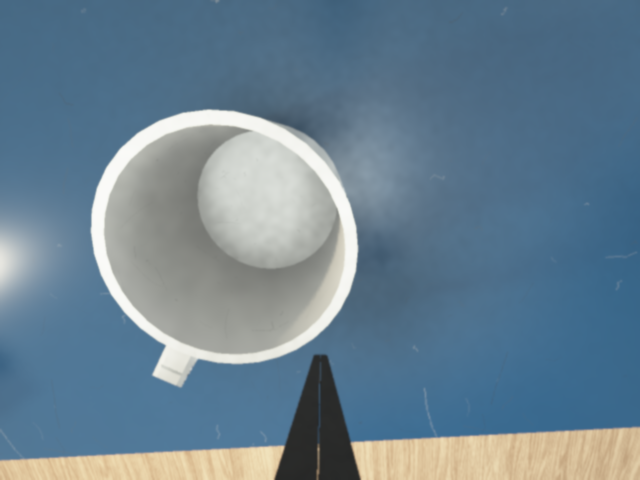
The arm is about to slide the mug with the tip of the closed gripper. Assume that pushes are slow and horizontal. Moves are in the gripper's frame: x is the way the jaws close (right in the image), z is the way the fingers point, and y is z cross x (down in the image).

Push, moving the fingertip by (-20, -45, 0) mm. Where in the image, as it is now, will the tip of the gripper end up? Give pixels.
(275, 270)

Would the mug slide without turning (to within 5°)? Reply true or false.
true
